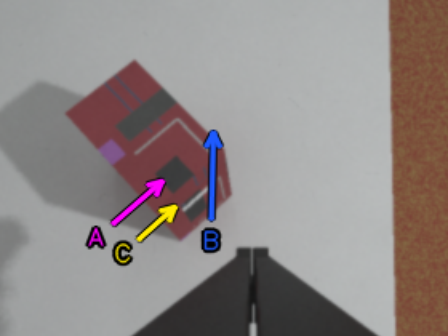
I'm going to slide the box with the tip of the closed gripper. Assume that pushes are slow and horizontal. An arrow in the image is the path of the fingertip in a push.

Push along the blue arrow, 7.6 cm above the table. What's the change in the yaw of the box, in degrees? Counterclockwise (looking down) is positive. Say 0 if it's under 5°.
31
